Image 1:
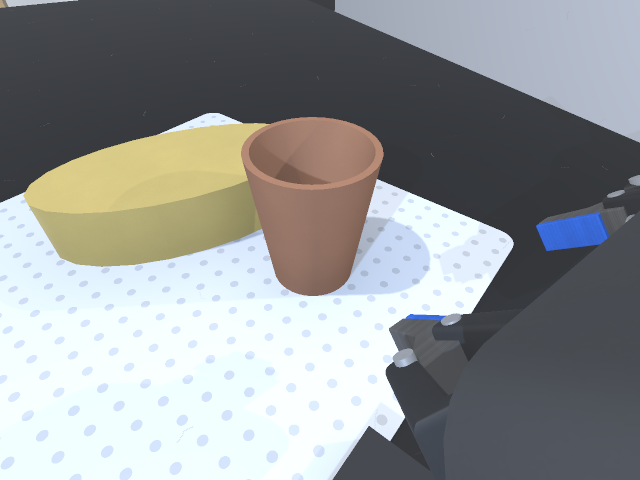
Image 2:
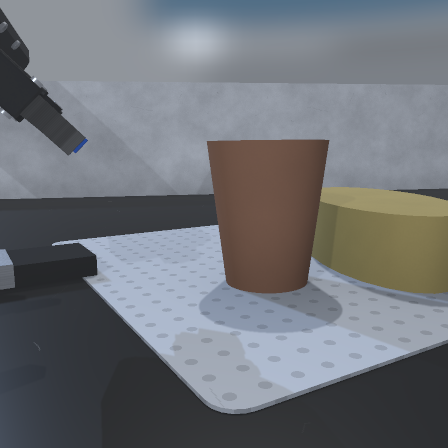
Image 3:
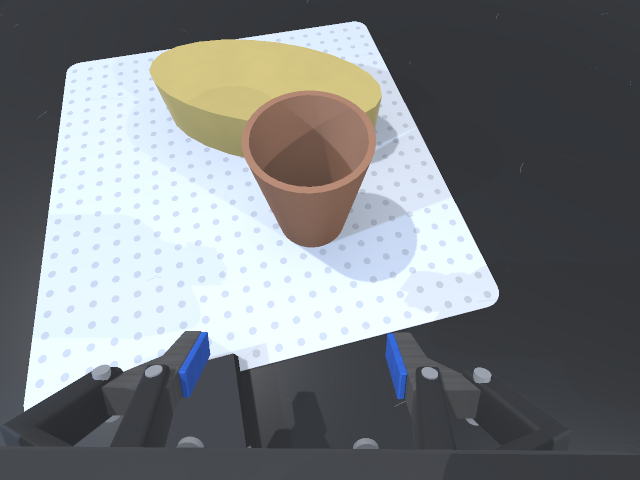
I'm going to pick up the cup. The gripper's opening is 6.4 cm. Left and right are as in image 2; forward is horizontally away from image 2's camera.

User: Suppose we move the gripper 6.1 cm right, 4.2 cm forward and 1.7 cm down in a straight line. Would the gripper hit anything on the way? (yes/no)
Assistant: yes
